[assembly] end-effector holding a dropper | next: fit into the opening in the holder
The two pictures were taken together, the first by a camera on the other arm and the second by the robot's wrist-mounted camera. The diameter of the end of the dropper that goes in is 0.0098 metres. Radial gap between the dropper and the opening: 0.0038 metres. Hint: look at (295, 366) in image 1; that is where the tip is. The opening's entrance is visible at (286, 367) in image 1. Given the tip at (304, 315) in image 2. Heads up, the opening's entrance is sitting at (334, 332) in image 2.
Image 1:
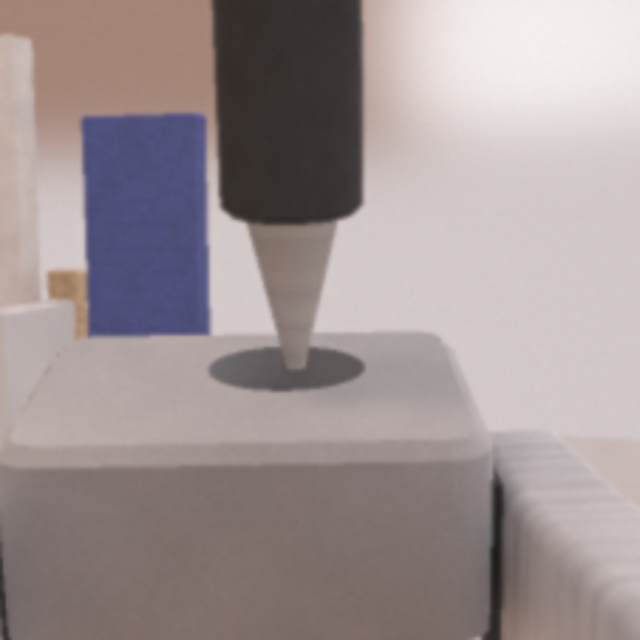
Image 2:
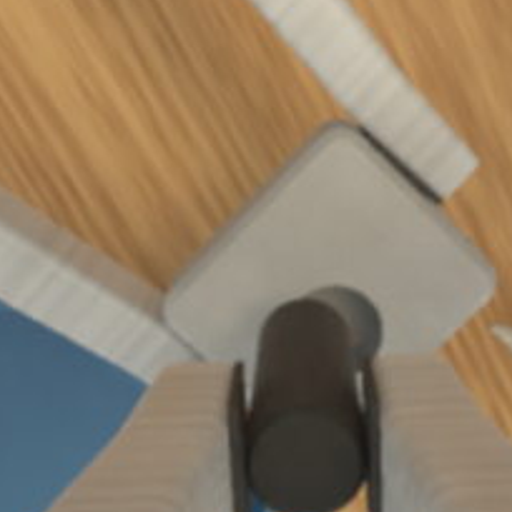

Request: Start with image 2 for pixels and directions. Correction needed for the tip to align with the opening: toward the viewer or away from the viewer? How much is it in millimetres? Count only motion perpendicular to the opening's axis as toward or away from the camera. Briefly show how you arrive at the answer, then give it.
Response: Image 2: tip at (304, 315), opening at (334, 332)
Image 1: tip at (295, 366), opening at (286, 367)
Let g be the gap along the axis, d the offset away from image 2's camera, and s the offset to the right in image 2
s ≈ -5.0 mm
In image 2 it looks -3.6 mm out along the axis: 0.28 g + 0.96 d + 0.04 s = -3.6
In image 1 it looks 0.1 mm out along the axis: 0.96 g + 0.21 d + 0.19 s = 0.1
Solving: g = 2.0 mm, d = -4.1 mm
So: Away, 4.1 mm
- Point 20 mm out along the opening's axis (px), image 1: (282, 187)
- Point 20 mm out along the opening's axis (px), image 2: (338, 366)
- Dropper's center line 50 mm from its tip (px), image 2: (305, 410)
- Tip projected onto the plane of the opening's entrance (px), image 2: (304, 312)
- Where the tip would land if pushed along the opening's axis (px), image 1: (295, 384)
